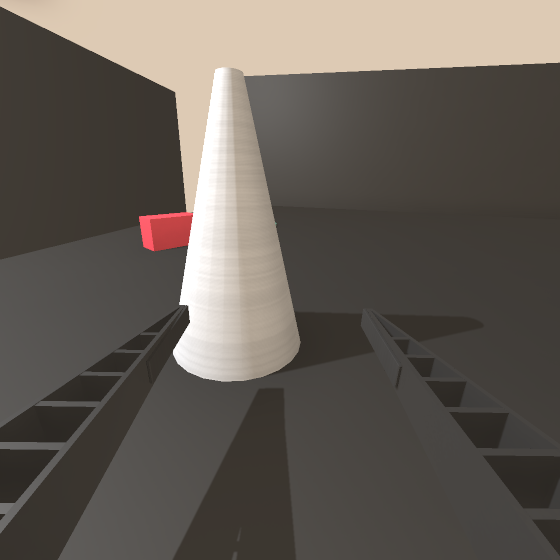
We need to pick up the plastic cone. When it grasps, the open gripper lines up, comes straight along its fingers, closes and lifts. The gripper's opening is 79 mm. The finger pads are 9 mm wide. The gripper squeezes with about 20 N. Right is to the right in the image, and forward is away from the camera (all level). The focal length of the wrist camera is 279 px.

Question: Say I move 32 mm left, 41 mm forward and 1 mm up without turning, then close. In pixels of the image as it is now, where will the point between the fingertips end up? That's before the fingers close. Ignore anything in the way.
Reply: (223, 279)

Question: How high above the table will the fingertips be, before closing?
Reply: 45 mm

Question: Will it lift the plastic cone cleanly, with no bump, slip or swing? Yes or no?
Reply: Yes

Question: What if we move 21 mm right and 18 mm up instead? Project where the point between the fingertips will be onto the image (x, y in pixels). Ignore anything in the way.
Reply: (324, 280)

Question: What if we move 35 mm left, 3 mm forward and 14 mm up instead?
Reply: (198, 281)
